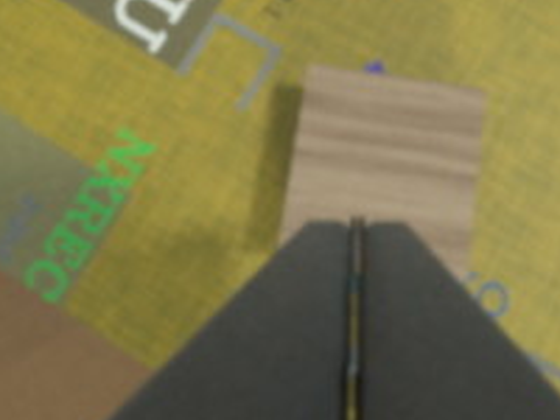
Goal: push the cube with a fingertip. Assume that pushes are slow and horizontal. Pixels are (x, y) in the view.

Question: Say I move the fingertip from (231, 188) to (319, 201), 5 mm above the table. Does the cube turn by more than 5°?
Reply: Yes
